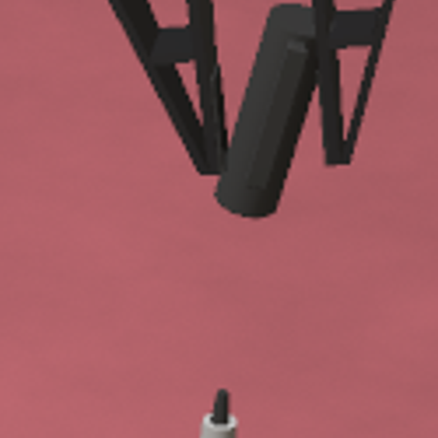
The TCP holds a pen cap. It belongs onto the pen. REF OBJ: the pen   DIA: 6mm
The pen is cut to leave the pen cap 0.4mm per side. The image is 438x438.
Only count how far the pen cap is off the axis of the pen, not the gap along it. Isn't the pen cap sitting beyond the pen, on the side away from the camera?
Yes
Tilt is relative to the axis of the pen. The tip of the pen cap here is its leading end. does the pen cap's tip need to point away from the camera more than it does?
no
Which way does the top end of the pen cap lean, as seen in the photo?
Right
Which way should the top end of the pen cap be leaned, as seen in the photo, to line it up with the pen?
Left
